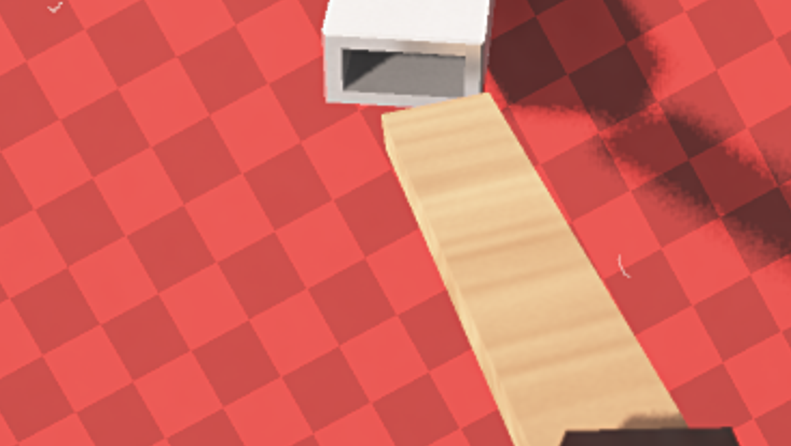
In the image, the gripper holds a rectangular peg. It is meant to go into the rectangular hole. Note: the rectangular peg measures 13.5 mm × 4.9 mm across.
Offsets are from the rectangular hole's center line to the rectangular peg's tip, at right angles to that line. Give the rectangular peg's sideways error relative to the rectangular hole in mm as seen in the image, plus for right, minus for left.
+5.1 mm
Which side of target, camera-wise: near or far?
Far.
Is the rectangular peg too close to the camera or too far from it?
Too far
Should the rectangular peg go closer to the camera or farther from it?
Closer
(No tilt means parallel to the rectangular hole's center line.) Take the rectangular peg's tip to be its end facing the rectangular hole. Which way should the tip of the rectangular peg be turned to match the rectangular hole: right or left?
Right
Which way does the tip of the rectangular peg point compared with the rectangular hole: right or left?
Left
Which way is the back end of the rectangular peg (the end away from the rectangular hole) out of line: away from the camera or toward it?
Toward it
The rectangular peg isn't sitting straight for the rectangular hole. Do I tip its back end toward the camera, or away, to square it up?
Away
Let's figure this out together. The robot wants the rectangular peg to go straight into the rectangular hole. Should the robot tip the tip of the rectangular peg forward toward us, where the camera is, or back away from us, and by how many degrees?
Forward toward us, 16 degrees.
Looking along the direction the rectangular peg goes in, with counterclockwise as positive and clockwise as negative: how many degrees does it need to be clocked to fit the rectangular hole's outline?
-6°
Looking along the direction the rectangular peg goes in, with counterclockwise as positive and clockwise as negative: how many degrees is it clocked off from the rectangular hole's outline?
6°
